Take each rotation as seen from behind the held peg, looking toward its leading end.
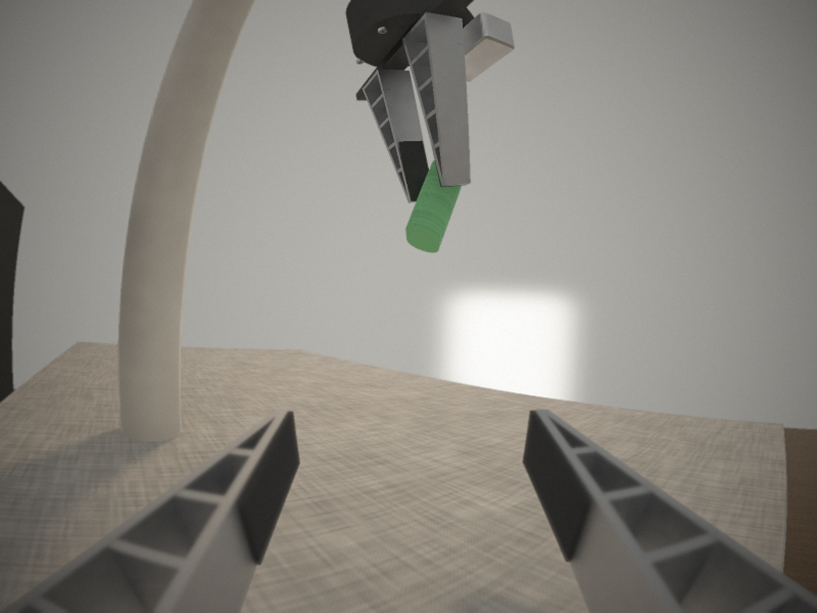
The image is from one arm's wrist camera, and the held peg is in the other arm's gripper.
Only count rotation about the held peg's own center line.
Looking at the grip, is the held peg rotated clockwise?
yes
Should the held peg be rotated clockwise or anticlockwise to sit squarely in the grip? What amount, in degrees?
anticlockwise, 30.9°
